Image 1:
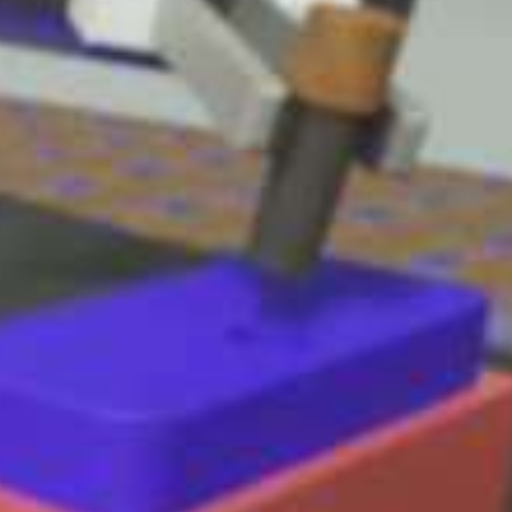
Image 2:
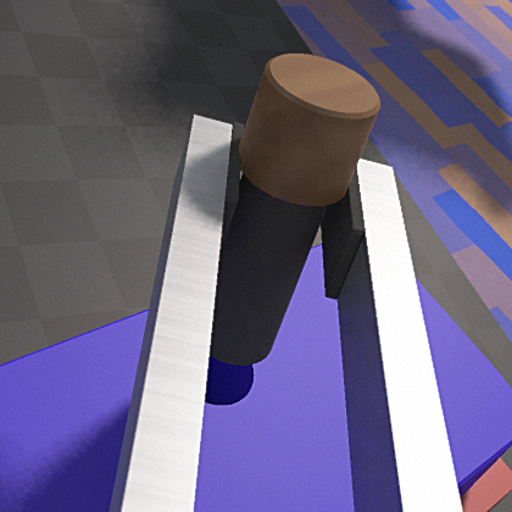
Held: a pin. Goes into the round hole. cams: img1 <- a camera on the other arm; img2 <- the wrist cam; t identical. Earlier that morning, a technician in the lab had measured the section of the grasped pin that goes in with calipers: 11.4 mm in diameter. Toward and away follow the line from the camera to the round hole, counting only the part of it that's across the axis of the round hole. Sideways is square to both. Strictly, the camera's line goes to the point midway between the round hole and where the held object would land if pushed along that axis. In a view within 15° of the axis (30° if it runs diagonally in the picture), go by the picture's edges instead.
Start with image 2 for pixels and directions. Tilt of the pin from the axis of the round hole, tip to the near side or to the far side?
near side

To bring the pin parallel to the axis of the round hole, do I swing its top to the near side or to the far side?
near side

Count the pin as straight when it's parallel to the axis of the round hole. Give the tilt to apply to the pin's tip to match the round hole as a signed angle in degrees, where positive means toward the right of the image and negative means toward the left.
-10°

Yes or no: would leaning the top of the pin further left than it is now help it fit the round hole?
no

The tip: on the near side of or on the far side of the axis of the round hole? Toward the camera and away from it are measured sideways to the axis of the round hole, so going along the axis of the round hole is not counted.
near side

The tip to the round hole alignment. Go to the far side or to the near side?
far side
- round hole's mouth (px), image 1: [268, 337]
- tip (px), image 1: [276, 269]
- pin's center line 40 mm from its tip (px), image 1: [357, 16]
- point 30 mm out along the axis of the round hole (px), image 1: [293, 147]
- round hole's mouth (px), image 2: [211, 363]
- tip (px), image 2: [231, 336]
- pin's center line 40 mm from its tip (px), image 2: [322, 86]
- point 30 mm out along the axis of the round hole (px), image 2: [300, 224]
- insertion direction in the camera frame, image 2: [-0.42, 0.77, 0.48]
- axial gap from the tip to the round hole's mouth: 10.2 mm
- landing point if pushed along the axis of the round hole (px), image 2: [202, 381]
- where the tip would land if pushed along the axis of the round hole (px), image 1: [268, 331]

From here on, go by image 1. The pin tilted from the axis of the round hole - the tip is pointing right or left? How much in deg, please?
left, 10 degrees

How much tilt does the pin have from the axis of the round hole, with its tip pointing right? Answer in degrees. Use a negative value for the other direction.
-10

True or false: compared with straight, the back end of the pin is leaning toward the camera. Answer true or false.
true

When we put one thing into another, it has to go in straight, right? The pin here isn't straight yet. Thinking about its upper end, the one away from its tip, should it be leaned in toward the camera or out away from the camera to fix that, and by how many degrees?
Out away from the camera, 4 degrees.
